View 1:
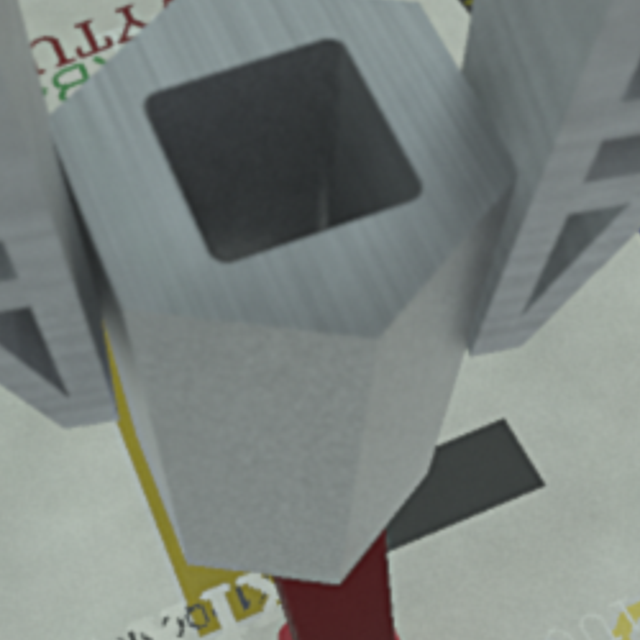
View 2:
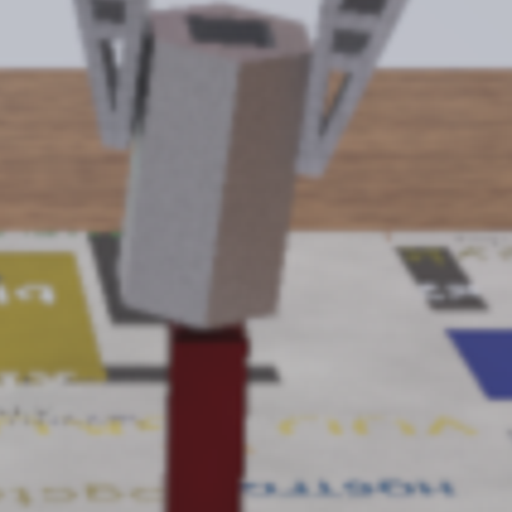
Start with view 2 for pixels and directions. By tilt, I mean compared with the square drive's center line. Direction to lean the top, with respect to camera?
Away from the camera.

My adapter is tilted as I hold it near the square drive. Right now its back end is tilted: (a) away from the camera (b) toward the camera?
b

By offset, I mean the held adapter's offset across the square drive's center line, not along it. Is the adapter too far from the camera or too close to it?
Too close to the camera, by 1.8 mm.

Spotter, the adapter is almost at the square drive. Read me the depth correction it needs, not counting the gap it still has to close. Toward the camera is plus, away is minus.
-1.8 mm

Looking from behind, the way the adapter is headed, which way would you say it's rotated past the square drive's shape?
Counterclockwise.

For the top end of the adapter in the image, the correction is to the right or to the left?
left

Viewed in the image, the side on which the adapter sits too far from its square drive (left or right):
Left
